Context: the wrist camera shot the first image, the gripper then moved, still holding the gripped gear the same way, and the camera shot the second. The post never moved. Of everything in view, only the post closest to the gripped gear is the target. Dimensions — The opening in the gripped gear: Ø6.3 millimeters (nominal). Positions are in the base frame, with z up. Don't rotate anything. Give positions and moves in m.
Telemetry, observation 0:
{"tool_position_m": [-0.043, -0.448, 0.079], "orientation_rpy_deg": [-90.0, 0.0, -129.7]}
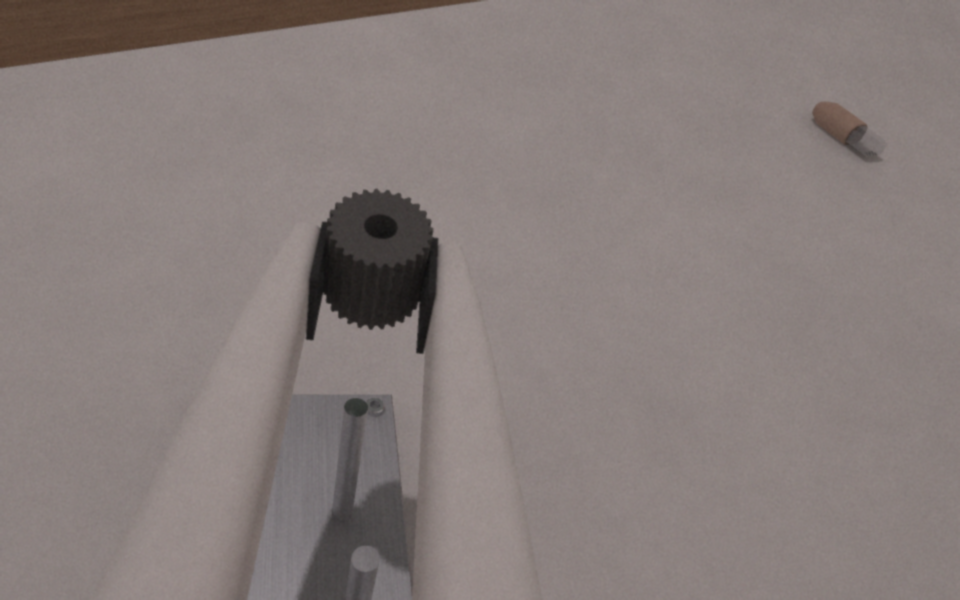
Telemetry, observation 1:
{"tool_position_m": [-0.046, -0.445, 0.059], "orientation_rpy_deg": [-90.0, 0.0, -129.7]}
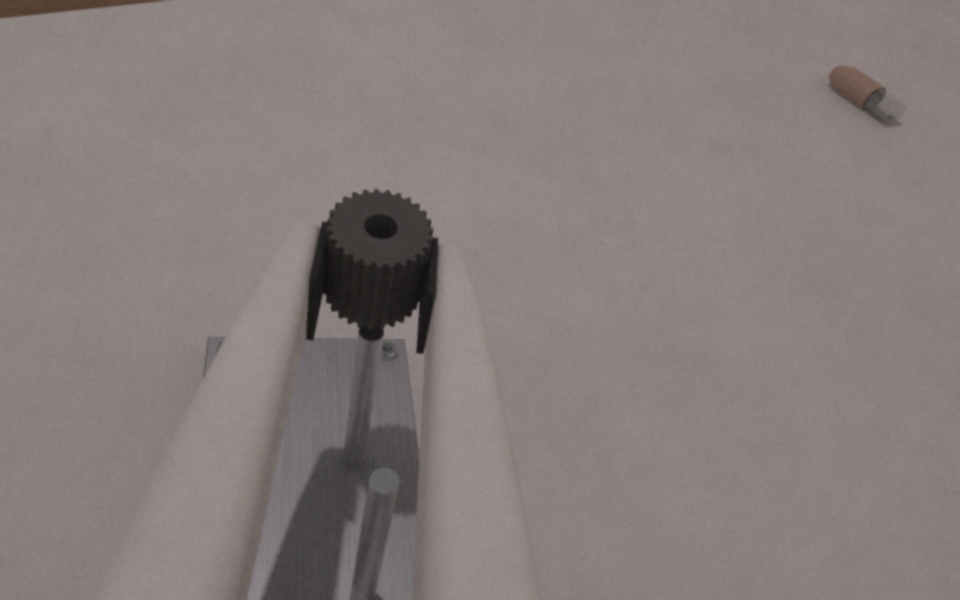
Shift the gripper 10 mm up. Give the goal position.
[-0.046, -0.445, 0.069]
